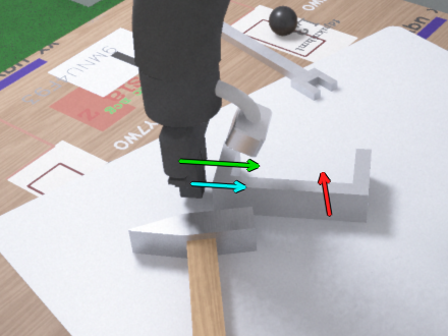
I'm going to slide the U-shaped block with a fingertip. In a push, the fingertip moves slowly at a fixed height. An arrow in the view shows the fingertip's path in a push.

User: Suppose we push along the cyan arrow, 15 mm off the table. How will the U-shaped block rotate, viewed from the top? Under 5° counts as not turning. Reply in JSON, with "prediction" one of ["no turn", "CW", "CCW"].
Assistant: {"prediction": "no turn"}
